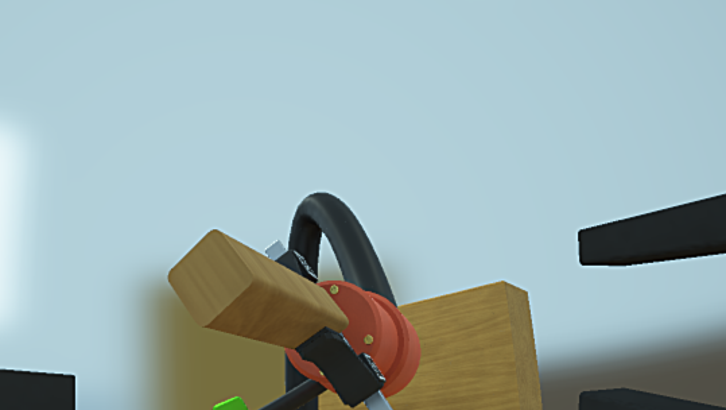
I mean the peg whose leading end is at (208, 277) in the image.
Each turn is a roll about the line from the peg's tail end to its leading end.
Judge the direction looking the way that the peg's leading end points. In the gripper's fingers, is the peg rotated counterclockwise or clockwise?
clockwise
